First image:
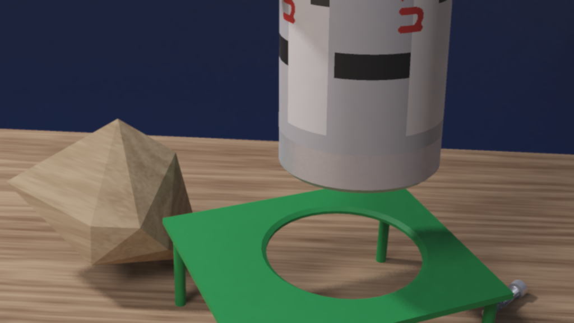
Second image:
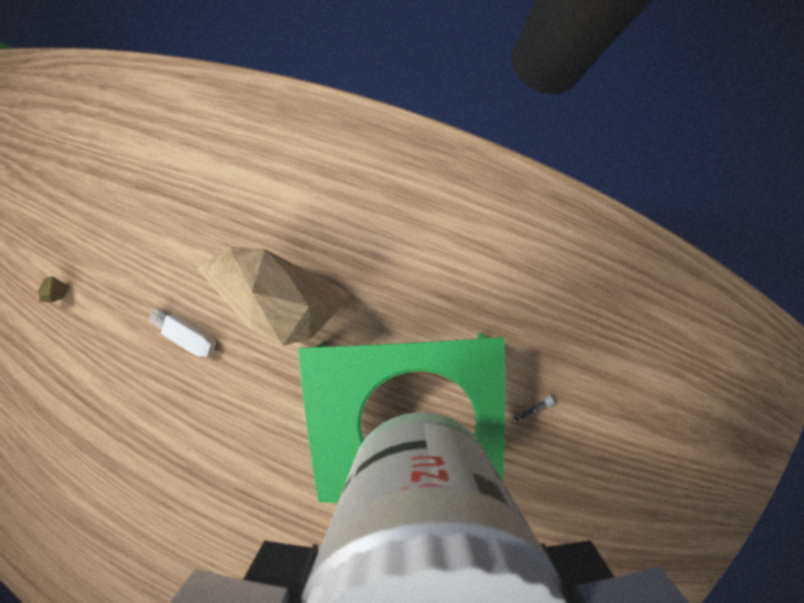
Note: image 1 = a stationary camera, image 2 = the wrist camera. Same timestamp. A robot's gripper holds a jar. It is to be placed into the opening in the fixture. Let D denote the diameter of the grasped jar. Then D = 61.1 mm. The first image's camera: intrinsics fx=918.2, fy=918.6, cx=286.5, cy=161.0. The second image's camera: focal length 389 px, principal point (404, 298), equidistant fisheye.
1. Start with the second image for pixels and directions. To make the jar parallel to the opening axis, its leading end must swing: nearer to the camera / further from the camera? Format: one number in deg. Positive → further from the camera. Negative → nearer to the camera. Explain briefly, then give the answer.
If it were straight, the jar would be seen about 29° from end-on
It's seen about 23° from end-on
Its back end leans 29 - 23 = 6° nearer to the camera, so its leading end points further from the camera
=> -6

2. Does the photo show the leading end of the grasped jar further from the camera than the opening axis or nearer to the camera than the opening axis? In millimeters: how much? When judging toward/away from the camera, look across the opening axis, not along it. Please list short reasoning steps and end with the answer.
The second image: leading end at (420, 474), opening at (418, 427)
The first image: leading end at (358, 162), opening at (344, 249)
Let g be the gap along the axis, d the offset away from the second image's camera, and s the offset to the right in the second image
s ≈ 0.0 mm
In the second image it looks 22.3 mm out along the axis: 0.38 g + 0.93 d = 22.3
In the first image it looks 33.1 mm out along the axis: 0.83 g - 0.49 d + 0.26 s = 33.1
Solving: g = 43.5 mm, d = 6.2 mm
=> Further, 6.2 mm

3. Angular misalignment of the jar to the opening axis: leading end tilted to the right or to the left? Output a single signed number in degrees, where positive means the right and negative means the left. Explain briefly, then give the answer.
Leading end at (420, 474)
50 mm back along its center line: (425, 529)
If it were straight, that would be at (423, 542)
The difference has a component of 2.4 px to the right
At about 2.97 px/mm, that's 2.4 / 2.97 = 0.8 mm
Its back end leans asin(0.8 / 50) = 1° that way, so its leading end points to the left
=> -1

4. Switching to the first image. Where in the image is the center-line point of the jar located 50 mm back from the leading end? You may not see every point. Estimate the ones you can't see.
(363, 34)

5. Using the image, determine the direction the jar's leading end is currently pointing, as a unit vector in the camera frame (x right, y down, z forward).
[-0.01, 0.93, 0.38]

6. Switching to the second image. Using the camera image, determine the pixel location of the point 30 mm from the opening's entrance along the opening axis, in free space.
(419, 450)

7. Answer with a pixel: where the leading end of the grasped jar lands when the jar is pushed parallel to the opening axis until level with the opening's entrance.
(419, 437)

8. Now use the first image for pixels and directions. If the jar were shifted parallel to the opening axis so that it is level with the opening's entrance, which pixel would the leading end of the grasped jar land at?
(351, 257)

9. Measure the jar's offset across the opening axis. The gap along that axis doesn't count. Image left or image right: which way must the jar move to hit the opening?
Image left
